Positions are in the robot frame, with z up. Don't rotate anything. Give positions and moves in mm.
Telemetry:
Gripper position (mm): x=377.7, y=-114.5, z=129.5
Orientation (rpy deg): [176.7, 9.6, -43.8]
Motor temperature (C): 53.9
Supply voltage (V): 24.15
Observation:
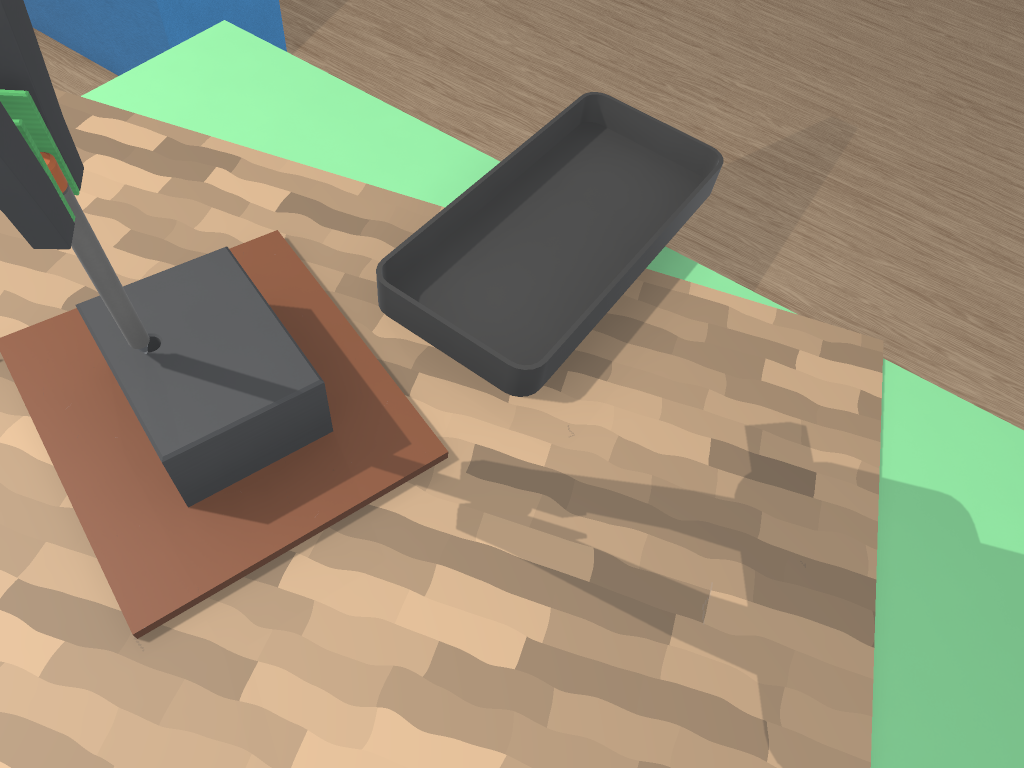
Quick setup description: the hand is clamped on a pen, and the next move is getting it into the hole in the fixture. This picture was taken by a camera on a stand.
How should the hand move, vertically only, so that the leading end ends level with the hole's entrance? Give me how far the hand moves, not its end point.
x=0.0, y=0.0, z=-0.2

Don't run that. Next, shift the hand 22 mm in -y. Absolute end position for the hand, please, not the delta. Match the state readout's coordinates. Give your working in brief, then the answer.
Now at x=377.7, y=-114.5, z=129.5
Move by x=0.0, y=-22.0, z=0.0
x: 377.7 + 0.0 = 377.7
y: -114.5 - 22.0 = -136.5
z: 129.5 + 0.0 = 129.5
Final answer: x=377.7, y=-136.5, z=129.5
